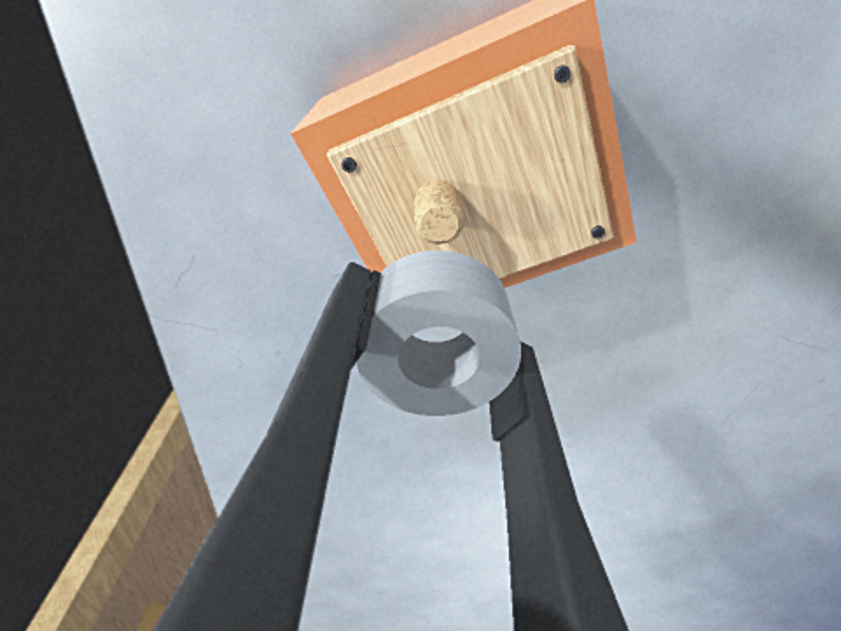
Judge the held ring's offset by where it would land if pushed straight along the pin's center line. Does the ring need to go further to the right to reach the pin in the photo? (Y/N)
Y
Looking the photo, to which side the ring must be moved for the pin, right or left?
Right
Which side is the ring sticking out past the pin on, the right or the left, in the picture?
left
